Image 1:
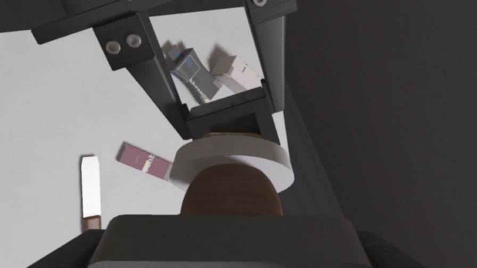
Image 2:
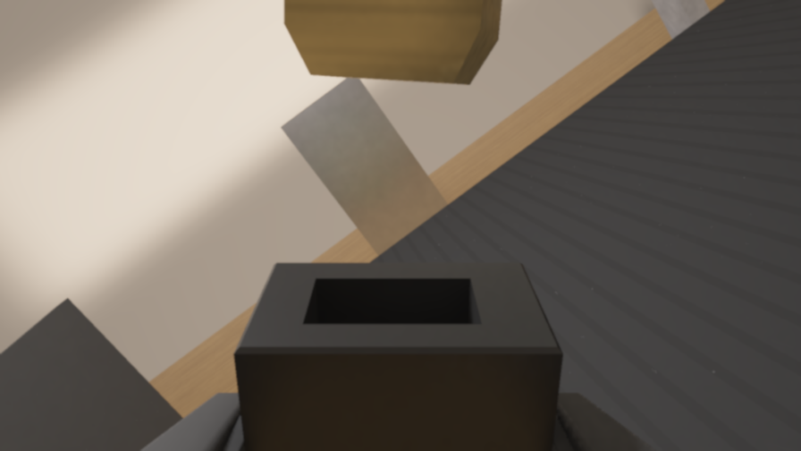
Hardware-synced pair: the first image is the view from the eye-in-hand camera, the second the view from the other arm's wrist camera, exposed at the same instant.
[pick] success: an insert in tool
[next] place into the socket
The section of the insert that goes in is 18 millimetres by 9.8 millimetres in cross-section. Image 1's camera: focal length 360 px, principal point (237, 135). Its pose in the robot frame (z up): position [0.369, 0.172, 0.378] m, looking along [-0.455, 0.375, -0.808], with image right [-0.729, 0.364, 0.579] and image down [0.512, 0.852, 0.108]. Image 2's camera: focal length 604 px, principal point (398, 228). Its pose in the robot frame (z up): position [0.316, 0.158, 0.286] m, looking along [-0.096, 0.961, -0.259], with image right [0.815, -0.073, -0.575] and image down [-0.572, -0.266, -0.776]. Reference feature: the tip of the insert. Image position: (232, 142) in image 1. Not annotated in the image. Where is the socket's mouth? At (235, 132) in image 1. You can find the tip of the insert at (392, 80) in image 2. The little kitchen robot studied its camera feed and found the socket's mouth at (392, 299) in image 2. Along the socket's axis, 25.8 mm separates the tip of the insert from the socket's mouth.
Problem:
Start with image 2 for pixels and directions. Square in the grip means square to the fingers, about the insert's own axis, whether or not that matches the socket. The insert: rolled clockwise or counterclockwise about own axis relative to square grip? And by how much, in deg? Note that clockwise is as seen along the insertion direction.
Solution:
0°
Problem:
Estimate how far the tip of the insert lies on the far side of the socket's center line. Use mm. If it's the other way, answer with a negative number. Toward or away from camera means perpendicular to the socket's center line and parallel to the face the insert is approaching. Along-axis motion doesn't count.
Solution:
-4.2
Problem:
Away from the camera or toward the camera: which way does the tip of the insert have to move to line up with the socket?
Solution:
Away
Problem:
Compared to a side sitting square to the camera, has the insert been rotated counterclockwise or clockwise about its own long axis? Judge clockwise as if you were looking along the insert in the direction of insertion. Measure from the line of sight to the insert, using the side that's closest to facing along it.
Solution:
Clockwise
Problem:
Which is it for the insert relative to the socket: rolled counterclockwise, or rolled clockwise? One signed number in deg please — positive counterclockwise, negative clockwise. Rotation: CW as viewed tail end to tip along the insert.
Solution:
-18
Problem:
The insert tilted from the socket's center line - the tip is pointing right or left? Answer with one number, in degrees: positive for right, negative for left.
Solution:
-3
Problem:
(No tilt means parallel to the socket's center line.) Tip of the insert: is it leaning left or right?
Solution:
Left.
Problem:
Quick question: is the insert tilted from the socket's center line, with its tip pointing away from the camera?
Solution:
No
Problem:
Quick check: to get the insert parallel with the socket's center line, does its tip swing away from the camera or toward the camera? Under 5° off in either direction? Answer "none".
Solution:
Away
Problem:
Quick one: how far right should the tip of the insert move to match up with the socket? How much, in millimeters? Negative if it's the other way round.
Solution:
0.0
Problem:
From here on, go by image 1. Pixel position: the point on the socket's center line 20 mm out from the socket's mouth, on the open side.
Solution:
(236, 148)
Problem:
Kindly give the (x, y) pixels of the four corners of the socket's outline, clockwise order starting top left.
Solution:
(207, 126), (254, 112), (262, 138), (216, 152)
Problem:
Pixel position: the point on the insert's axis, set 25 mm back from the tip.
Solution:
(231, 185)
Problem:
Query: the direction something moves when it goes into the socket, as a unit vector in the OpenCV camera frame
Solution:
[-0.02, -0.29, 0.96]
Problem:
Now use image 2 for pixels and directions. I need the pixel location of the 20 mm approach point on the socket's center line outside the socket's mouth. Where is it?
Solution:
(392, 131)
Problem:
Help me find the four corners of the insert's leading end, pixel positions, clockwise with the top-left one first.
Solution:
(310, 75), (452, 83), (469, 85), (341, 77)
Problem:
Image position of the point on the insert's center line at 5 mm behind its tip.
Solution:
(395, 25)
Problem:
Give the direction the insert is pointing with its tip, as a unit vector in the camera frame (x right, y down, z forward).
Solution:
[-0.06, 0.97, 0.23]
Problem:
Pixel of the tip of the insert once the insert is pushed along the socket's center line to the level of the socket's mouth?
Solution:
(393, 317)
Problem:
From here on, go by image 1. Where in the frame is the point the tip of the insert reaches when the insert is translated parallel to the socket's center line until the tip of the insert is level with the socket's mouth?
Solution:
(231, 122)
